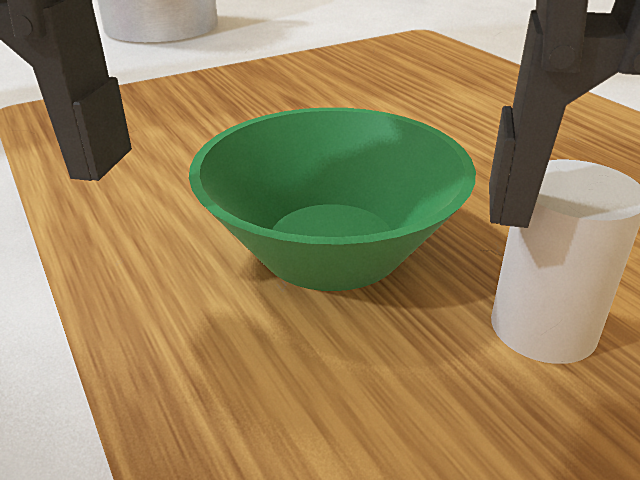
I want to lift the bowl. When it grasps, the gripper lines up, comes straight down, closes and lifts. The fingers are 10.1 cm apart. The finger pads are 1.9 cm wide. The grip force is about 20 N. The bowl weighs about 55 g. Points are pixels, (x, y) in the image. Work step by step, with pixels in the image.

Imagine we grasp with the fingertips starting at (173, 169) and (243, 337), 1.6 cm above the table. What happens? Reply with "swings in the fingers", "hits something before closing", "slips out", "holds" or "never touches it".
Way in: clear.
The fingers overlap it by 1.8 cm from their tips.
They meet a corner or a slope.
That's too steep for friction to hold.
Answer: slips out
